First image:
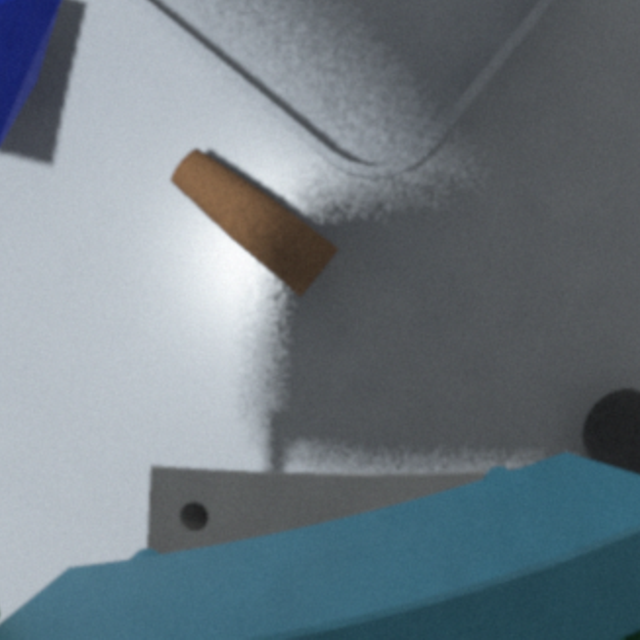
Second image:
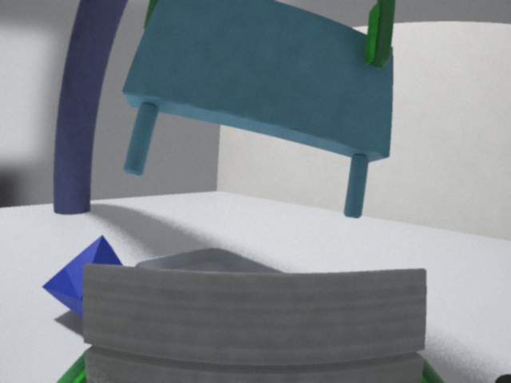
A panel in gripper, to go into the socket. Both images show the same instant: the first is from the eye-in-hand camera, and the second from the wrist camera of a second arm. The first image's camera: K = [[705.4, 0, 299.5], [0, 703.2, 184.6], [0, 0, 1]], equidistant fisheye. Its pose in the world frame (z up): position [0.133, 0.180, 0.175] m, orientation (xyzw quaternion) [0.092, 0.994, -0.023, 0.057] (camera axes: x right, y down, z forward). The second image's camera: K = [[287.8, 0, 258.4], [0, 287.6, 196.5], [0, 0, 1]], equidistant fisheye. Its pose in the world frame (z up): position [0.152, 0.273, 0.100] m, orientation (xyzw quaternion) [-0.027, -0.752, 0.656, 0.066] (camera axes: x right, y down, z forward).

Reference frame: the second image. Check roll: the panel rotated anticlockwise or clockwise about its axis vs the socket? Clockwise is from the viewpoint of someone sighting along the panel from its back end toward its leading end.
anticlockwise
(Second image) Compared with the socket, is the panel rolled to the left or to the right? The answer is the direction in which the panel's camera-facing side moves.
right
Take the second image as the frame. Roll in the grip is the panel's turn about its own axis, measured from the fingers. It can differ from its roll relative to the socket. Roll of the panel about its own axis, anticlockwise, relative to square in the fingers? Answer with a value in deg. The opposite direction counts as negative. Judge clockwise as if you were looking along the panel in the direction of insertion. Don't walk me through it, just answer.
15
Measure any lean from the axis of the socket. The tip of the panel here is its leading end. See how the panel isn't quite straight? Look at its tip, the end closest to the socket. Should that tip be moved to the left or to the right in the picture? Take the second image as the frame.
Right
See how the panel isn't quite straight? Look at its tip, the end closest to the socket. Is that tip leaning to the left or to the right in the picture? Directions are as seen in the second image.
Left
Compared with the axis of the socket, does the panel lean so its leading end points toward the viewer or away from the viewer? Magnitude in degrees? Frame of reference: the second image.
away, 10 deg
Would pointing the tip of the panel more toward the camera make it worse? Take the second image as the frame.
No
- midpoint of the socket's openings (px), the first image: (344, 523)
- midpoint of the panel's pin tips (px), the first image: (323, 528)
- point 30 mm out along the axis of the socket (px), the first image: (311, 542)
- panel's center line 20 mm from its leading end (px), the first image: (328, 574)
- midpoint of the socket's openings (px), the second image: (253, 273)
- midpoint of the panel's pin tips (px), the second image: (249, 197)
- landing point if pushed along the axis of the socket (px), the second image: (248, 273)
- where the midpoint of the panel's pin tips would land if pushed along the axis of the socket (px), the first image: (337, 521)
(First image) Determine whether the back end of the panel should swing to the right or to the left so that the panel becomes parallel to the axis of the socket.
left
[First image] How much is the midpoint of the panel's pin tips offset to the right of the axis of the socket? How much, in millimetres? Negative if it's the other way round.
-1
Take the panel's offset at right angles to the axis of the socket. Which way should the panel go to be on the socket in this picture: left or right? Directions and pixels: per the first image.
right
